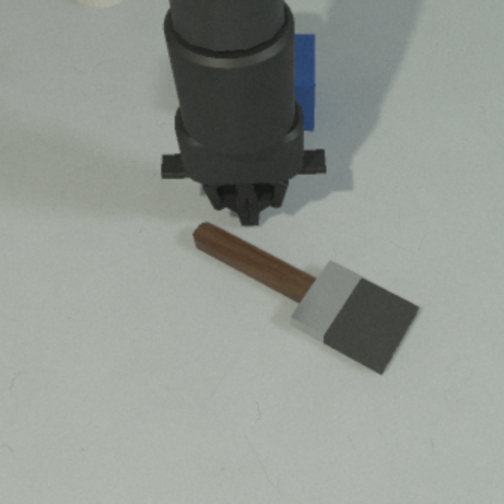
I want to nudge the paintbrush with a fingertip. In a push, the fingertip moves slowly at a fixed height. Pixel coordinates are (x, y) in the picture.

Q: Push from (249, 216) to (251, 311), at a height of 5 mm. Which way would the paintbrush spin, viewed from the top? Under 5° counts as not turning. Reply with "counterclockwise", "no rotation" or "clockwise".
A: counterclockwise
